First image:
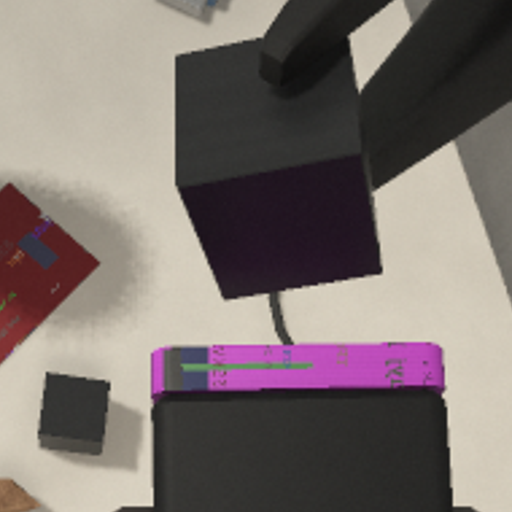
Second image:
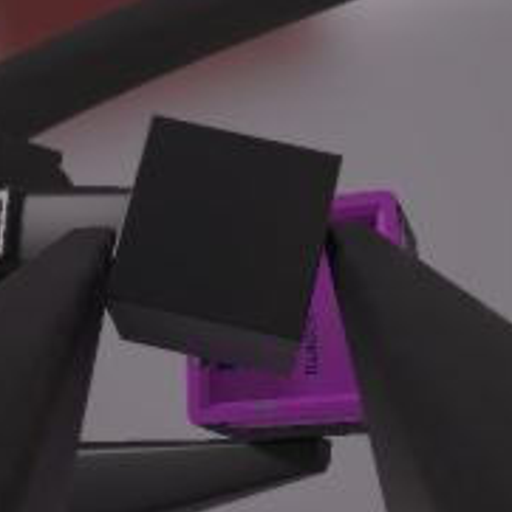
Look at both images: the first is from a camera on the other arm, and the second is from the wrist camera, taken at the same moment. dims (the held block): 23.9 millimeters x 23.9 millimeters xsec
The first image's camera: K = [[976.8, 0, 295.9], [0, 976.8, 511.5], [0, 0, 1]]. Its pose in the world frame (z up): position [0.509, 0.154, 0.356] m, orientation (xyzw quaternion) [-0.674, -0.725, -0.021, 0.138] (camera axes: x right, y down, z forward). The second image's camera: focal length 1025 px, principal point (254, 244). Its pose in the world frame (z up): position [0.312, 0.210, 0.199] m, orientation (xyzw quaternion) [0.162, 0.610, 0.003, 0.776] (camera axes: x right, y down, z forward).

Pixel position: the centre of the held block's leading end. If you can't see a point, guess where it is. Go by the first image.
(286, 234)
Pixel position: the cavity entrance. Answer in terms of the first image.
(289, 384)
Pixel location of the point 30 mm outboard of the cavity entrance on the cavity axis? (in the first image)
(280, 180)
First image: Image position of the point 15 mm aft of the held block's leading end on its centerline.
(280, 152)
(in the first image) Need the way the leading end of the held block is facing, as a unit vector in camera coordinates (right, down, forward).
[0.06, 0.90, -0.44]
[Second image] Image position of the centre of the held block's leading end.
(225, 278)
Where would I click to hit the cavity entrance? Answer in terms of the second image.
(292, 306)
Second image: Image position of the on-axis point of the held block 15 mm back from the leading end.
(225, 247)
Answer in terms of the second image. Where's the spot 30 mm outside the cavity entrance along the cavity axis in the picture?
(236, 254)
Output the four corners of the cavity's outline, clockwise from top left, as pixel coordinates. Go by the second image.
(205, 231), (375, 211), (387, 389), (207, 402)
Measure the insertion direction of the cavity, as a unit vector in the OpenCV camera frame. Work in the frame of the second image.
[0.27, 0.28, 0.92]
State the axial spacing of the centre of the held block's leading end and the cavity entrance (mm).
19.8 mm
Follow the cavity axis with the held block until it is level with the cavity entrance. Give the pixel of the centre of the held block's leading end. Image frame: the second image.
(262, 309)
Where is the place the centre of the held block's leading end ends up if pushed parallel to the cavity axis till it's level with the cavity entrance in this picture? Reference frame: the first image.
(292, 374)
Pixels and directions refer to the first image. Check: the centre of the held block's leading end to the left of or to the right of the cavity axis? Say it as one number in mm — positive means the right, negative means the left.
0.5
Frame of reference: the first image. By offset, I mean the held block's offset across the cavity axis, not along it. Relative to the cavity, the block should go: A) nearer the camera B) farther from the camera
B
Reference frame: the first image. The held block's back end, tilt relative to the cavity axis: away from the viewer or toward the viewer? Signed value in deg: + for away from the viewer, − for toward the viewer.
17
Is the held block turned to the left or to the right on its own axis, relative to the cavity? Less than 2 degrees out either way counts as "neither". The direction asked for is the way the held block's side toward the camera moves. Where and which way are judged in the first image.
left
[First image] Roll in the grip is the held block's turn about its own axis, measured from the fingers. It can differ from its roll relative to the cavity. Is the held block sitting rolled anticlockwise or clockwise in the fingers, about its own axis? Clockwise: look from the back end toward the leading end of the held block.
clockwise
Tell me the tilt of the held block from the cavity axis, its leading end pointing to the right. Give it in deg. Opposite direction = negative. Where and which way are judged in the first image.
1
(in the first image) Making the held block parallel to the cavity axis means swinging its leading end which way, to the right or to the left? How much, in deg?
left, 1 degree
